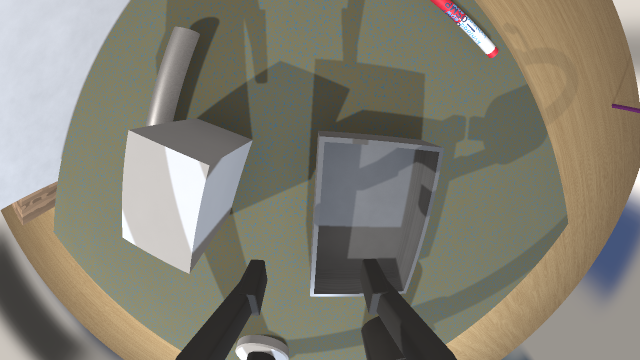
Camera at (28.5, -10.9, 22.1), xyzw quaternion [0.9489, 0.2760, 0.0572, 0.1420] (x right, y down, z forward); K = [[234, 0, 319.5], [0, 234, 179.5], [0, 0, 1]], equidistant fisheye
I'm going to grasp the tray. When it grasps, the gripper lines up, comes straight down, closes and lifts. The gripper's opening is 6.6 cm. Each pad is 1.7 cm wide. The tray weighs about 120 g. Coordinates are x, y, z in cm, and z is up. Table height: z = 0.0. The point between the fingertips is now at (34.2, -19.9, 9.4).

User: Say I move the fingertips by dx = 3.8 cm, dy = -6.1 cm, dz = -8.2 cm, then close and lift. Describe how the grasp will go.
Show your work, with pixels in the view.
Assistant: Open fingertips: (284, 273) and (341, 273)
Their height above the table: 1.2 cm
Way in: a finger hits the tray at (345, 296).
Answer: A finger hits the tray on the way in.

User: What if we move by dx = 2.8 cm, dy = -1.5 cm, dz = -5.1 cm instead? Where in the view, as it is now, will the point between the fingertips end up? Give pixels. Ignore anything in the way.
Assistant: (330, 259)

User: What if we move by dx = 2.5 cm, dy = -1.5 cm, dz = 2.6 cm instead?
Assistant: (334, 323)
